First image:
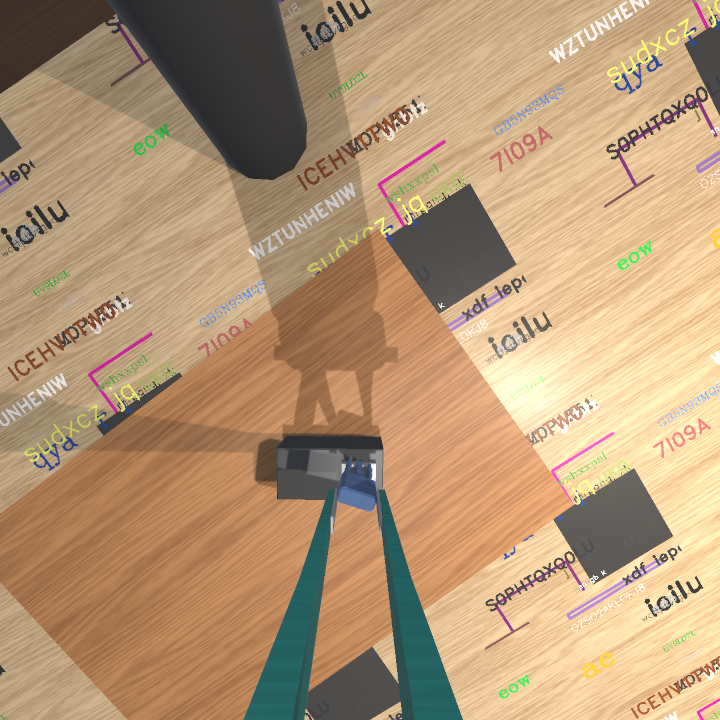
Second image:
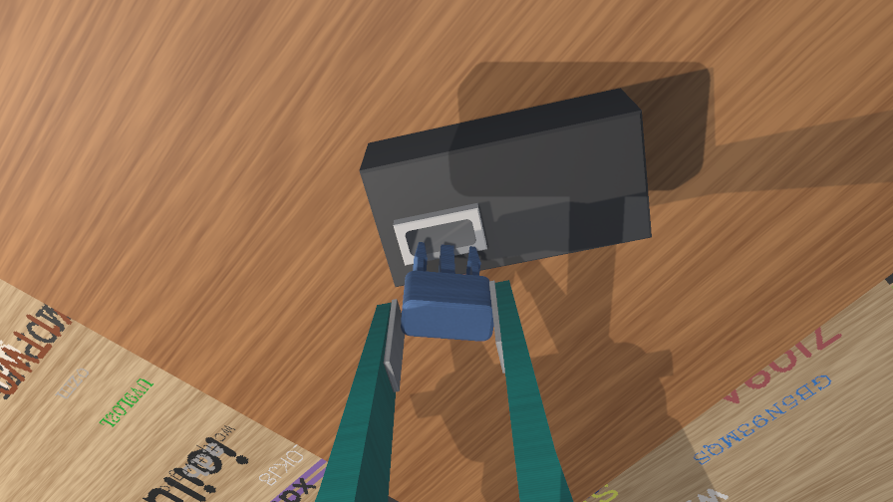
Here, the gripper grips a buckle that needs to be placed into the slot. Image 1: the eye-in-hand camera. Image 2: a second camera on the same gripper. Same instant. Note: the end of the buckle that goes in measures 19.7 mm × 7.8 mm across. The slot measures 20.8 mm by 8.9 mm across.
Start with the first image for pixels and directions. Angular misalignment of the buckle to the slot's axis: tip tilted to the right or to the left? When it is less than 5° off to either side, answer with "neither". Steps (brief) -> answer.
Tip at x=358, y=465
30 mm back along its center line: x=357, y=490
If it were straight, that would be at x=358, y=488
The difference has a component of 1.0 px to the left
At about 1.57 px/mm, that's 1.0 / 1.57 = 0.6 mm
Its rear end leans asin(0.6 / 30) = 1° that way, so its tip points to the right
Final answer: neither
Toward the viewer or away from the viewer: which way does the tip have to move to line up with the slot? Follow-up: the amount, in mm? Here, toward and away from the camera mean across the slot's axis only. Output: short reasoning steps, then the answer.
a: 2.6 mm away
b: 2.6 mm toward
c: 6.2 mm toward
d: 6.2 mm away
The first image: tip at x=358, y=465, slot at x=358, y=472
The second image: tip at x=446, y=255, slot at x=440, y=237
Let g be the gap along the axis, d the offset away from the first image's camera, and s the offset to the right in the first image
s ≈ -0.2 mm
In the first image it looks -5.3 mm out along the axis: 0.48 g + 0.88 d = -5.3
In the second image it looks 5.4 mm out along the axis: 0.46 g - 0.86 d + 0.21 s = 5.4
Solving: g = 0.3 mm, d = -6.2 mm
Final answer: d
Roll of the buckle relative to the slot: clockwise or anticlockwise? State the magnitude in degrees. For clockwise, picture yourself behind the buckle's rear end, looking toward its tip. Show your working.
Across its tip, its midline runs from x=347, y=461 to x=369, y=468
Matched to the slot, that would run from x=346, y=464 to x=370, y=465
So it's rolled about 18° clockwise
Final answer: 18° clockwise
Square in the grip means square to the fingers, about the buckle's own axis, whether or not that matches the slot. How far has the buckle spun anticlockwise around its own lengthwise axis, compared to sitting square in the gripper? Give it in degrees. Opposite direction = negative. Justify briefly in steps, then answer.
Across its tip, its midline runs from x=347, y=461 to x=369, y=468
Square in the fingers, that would run from x=346, y=464 to x=370, y=465
So it's rolled about 18° clockwise
Final answer: -18
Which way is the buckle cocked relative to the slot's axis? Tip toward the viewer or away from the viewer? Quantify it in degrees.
3° toward
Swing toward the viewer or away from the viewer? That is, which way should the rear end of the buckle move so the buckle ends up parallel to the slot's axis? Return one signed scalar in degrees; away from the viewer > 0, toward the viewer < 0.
-3
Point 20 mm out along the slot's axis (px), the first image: x=358, y=488
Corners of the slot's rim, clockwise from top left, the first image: x=345, y=467, x=372, y=467, x=372, y=478, x=345, y=478
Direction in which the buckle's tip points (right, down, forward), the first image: [0.00, -0.11, 0.99]
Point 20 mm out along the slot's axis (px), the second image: x=440, y=271
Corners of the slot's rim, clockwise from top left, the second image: x=403, y=231, x=471, y=218, x=477, y=244, x=411, y=257
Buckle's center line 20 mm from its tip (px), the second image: x=446, y=287
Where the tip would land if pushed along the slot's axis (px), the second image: x=446, y=255
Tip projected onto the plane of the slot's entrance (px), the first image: x=358, y=464
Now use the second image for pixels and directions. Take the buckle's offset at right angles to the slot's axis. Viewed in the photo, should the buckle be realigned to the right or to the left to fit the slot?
Left
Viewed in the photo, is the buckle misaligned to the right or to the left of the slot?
Right
